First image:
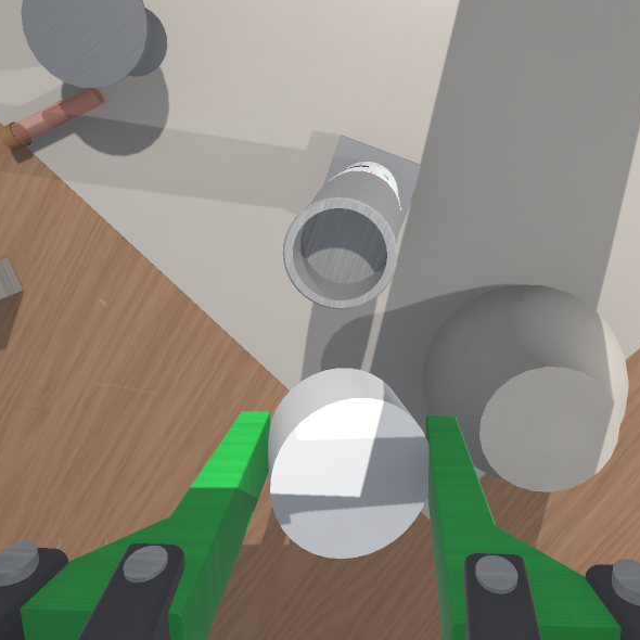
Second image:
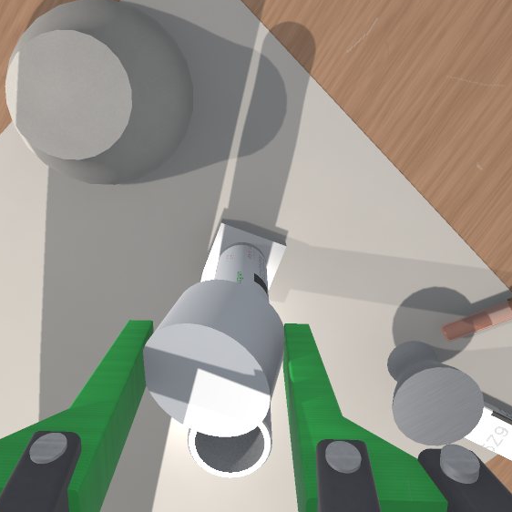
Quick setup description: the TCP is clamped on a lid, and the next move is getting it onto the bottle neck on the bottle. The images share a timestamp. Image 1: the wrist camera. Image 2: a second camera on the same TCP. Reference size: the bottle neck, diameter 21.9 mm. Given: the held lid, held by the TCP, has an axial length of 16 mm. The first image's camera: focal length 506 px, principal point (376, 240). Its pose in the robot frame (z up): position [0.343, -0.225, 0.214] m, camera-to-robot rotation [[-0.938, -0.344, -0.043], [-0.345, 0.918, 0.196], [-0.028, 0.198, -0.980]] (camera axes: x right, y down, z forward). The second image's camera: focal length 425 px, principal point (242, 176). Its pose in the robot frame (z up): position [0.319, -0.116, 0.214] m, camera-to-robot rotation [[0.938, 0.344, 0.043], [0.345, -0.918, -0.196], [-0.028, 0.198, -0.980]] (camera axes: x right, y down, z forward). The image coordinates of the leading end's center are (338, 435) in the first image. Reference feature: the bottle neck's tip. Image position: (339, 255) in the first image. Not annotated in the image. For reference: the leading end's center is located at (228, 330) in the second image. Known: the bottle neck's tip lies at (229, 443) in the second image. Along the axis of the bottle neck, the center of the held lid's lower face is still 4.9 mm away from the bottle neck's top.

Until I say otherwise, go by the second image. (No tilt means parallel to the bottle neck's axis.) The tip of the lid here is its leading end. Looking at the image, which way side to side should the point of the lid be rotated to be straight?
Left
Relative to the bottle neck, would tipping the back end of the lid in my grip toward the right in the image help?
Yes
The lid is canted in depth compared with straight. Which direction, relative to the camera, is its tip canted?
Toward the camera
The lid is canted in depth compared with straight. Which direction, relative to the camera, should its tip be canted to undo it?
Away from the camera
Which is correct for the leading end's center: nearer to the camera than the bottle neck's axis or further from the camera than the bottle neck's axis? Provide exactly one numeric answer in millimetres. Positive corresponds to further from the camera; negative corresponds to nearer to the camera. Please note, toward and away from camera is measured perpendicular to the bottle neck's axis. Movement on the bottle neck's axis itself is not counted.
-35
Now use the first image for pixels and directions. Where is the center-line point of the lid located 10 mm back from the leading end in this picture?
(348, 461)
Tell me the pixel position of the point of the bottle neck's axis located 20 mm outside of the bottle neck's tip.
(326, 285)
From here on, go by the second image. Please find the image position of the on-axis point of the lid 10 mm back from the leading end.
(213, 361)
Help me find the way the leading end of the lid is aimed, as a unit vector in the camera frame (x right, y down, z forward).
[0.29, -0.31, 0.90]
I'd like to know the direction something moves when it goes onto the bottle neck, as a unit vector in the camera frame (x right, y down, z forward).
[0.03, -0.20, 0.98]
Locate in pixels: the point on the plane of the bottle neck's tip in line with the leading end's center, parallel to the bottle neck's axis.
(229, 319)
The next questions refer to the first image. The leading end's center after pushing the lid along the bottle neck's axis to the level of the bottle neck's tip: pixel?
(341, 422)
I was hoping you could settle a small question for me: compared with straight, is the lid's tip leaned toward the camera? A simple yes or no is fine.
No
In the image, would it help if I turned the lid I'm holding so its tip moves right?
Yes
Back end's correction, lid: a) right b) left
b
